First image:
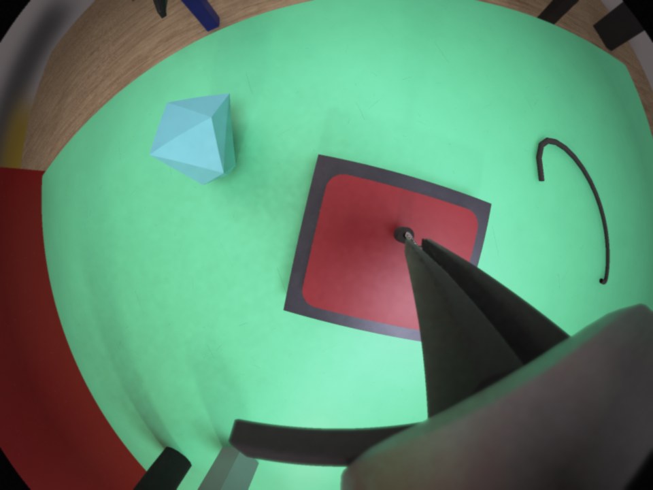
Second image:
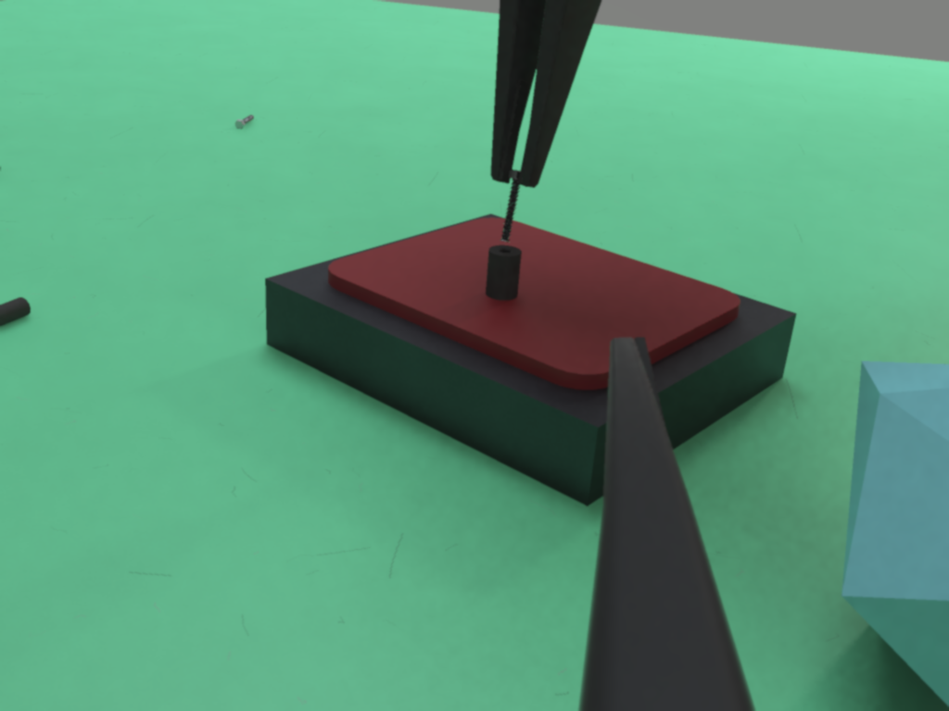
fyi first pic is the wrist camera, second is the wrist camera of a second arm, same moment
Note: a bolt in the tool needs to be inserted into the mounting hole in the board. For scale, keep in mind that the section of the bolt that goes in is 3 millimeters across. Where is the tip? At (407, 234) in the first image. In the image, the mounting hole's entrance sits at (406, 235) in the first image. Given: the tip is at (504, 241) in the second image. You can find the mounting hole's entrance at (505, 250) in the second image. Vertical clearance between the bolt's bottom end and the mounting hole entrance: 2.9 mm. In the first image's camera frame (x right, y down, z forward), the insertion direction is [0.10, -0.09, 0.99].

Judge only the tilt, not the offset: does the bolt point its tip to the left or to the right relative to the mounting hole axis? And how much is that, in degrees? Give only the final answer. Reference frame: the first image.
2° left
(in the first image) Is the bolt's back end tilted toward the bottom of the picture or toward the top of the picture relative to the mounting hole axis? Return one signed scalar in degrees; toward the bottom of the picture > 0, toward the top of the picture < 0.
20
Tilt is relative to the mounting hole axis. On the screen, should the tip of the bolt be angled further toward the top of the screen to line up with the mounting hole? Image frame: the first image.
No
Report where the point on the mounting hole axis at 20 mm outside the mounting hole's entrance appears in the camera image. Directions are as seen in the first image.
(415, 237)
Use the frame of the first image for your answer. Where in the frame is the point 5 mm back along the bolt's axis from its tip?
(410, 238)
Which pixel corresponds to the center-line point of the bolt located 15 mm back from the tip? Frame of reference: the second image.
(514, 189)
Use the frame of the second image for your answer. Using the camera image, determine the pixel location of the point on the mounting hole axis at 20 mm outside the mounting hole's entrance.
(510, 183)
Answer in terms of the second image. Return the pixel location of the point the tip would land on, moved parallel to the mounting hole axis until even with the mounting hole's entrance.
(503, 251)
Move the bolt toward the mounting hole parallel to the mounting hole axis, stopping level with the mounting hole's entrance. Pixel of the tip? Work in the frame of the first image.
(406, 234)
